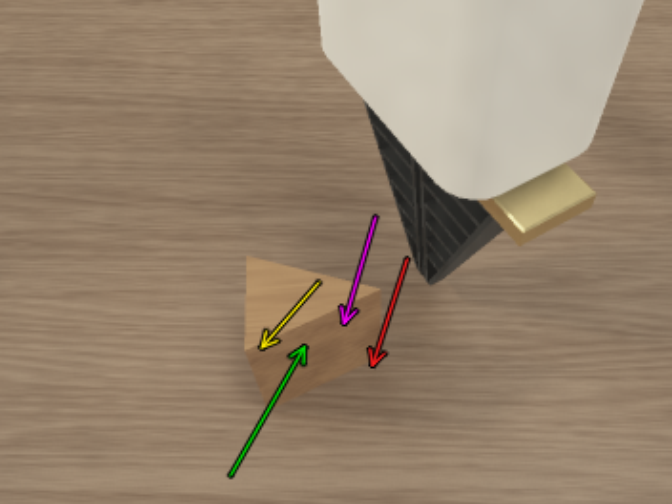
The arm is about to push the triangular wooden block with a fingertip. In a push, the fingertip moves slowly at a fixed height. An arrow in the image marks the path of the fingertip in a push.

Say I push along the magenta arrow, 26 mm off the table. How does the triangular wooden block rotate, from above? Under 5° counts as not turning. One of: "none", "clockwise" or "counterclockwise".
clockwise
